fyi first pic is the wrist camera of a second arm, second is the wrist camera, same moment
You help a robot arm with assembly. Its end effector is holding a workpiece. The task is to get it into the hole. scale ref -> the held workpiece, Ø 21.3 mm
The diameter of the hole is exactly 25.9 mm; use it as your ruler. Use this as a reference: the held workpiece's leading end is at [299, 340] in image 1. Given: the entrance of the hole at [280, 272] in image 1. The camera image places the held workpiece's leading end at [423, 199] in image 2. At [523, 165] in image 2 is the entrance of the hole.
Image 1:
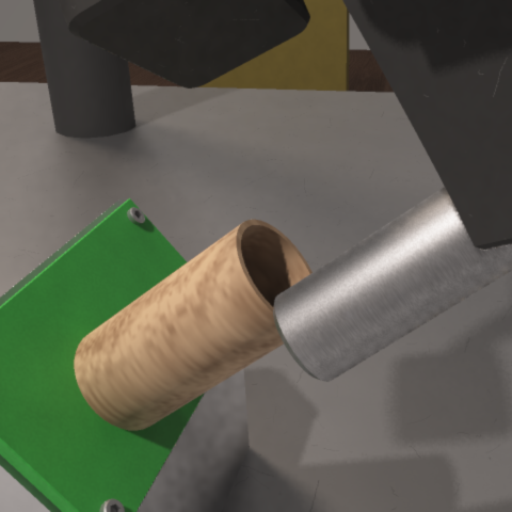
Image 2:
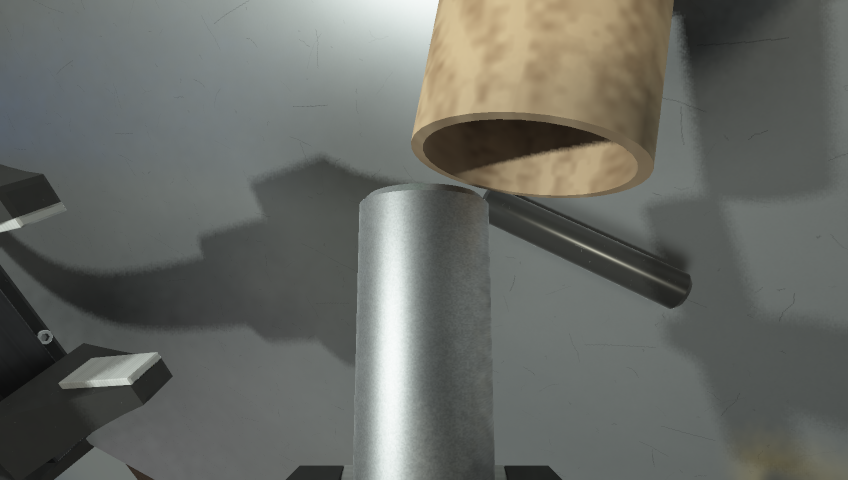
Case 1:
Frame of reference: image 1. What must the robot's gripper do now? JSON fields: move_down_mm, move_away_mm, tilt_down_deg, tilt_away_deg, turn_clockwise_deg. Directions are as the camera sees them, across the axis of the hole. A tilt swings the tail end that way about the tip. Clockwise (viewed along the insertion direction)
{"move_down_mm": -15.0, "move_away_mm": 14.4, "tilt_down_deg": 0, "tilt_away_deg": -11, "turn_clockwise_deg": 0}
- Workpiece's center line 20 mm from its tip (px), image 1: [377, 291]
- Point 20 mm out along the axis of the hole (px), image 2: [497, 323]
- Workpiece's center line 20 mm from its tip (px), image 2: [423, 321]
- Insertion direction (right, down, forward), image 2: [0.18, -0.98, 0.12]
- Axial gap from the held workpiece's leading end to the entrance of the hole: 3 mm
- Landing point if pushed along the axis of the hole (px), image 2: [427, 183]
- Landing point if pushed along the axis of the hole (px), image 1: [290, 346]

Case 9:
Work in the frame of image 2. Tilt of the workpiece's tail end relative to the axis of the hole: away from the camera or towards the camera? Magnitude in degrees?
1.1° towards

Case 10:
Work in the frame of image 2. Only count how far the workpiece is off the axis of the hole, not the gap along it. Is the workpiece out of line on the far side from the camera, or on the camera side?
On the far side from the camera, 16 mm.
